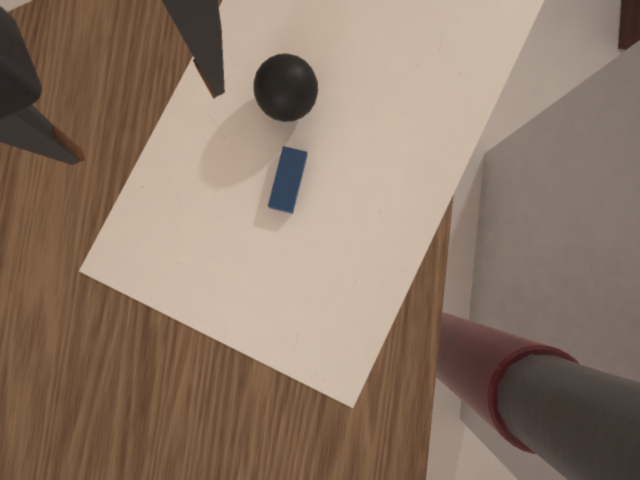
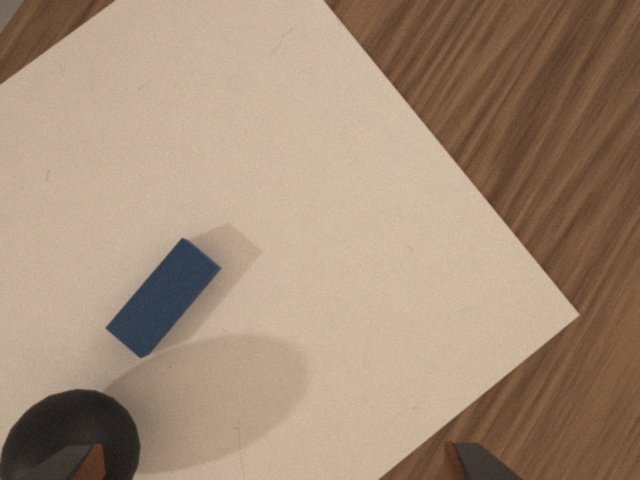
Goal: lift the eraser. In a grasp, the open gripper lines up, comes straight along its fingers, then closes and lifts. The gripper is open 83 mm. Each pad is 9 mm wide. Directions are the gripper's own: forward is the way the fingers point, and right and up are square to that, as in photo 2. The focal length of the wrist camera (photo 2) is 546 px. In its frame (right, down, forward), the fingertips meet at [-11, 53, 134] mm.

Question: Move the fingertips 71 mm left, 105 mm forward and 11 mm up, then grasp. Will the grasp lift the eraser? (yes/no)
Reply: no

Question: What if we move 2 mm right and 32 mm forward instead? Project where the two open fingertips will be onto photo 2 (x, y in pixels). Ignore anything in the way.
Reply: [150, 388] and [425, 386]

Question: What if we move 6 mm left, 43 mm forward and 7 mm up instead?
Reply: [134, 352] and [396, 350]

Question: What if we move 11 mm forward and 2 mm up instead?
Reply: [120, 424] and [436, 421]

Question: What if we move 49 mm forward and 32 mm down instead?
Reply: [167, 447] and [406, 445]

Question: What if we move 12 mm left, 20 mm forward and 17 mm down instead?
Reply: [95, 464] and [383, 461]

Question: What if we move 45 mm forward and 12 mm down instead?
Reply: [159, 402] and [410, 400]
